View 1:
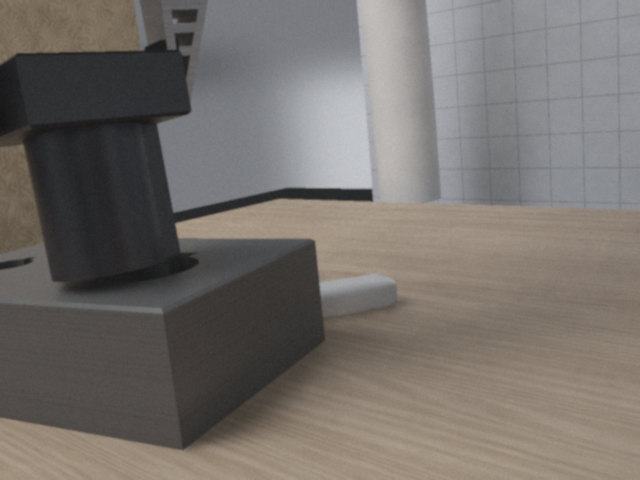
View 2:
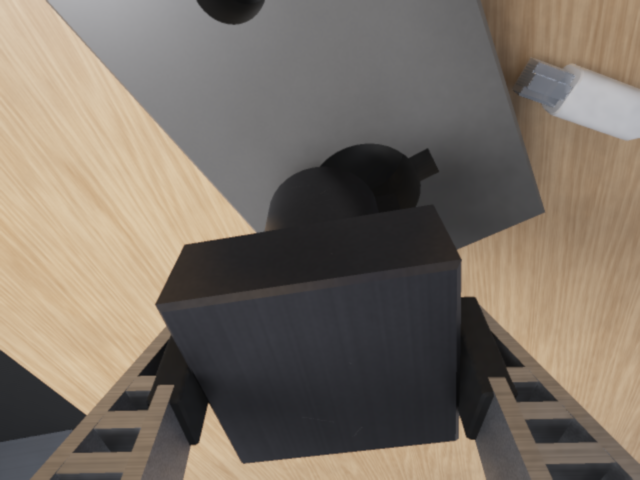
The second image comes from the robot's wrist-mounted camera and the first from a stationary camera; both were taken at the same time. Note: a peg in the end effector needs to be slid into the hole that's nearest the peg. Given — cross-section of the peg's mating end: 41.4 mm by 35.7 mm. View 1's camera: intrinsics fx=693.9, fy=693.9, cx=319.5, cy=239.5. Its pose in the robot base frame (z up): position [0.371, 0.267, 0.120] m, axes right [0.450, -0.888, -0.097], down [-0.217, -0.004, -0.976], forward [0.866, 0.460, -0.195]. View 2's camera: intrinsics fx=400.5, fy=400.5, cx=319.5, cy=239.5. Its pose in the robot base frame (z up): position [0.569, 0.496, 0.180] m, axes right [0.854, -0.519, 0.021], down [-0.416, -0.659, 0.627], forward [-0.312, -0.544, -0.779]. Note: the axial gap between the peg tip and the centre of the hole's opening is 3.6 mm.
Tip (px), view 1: (110, 269)
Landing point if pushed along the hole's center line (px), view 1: (111, 279)
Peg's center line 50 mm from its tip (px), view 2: (327, 331)
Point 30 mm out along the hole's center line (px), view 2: (376, 256)
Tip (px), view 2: (323, 217)
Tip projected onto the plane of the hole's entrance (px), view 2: (323, 211)
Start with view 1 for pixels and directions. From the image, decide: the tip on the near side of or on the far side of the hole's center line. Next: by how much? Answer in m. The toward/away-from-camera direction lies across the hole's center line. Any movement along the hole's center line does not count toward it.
Near side, 0.0094 m
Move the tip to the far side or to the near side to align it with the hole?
Far side
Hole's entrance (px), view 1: (146, 268)
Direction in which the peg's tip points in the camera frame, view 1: [0.16, 0.98, 0.12]
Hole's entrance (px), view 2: (364, 195)
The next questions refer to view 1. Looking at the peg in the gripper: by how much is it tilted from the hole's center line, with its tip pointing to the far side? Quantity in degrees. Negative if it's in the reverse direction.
-5
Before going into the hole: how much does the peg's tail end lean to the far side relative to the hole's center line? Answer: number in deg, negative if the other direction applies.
5
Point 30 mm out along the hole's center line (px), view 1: (132, 181)
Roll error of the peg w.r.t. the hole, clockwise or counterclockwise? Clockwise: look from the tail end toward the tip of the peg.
Clockwise
